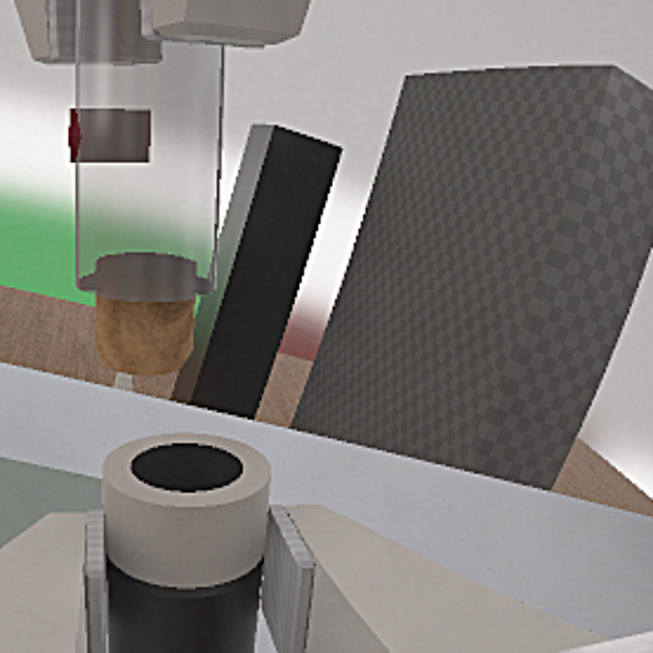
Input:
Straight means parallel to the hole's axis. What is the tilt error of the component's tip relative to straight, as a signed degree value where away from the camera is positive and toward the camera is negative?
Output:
+3°
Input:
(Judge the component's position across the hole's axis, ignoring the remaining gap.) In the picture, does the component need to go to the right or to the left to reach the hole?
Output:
It needs to go to the right.
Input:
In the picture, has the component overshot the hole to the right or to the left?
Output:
It has overshot to the left.
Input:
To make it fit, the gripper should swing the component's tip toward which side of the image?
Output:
Right
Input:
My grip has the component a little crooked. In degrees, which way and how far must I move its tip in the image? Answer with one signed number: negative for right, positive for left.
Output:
-2°
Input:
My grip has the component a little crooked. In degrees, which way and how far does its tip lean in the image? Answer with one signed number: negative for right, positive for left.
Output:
2°
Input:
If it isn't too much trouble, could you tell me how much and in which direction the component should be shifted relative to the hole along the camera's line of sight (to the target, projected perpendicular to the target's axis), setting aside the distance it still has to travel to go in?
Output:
7.3 mm toward the camera
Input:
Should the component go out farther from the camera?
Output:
No
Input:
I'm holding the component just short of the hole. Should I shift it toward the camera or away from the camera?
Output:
I should shift it toward the camera.
